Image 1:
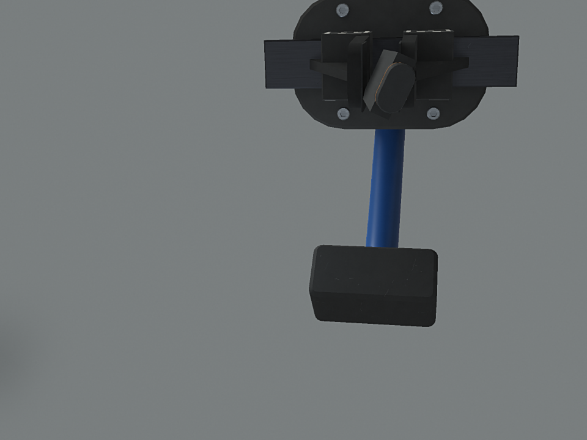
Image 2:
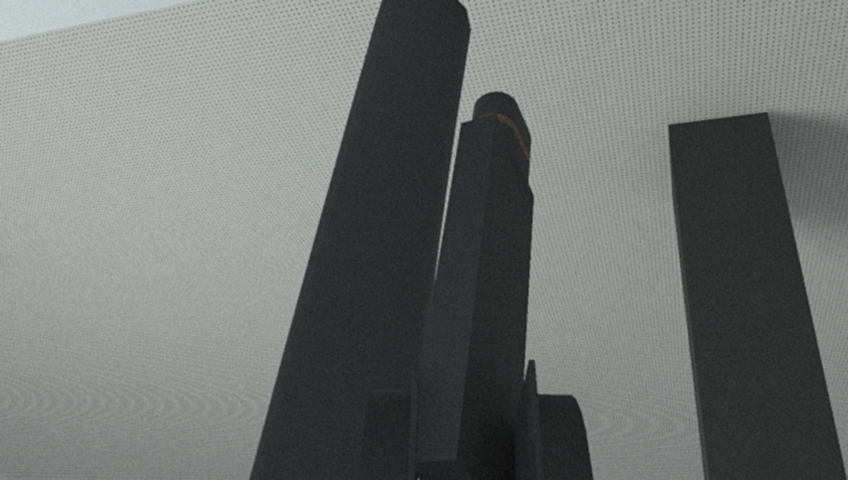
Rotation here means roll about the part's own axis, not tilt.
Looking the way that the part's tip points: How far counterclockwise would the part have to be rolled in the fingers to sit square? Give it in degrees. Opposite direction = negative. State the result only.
-25
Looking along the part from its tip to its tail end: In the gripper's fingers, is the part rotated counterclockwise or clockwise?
clockwise
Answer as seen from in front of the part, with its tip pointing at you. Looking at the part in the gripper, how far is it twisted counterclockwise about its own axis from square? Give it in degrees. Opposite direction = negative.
-25
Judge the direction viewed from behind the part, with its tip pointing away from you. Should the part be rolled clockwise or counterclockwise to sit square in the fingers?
clockwise
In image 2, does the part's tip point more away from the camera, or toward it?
away
